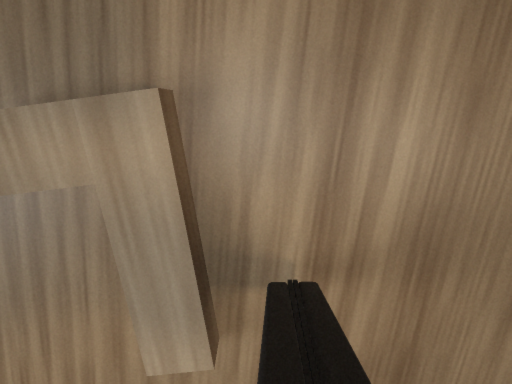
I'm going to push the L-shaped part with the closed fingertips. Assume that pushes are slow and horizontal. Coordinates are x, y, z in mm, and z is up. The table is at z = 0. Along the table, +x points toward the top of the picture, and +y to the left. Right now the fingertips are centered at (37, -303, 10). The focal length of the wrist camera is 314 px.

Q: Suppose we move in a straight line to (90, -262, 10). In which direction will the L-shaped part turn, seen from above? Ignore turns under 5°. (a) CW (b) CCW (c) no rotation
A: b

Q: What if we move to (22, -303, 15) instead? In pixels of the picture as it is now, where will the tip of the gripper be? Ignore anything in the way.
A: (292, 346)

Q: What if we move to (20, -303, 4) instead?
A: (288, 329)
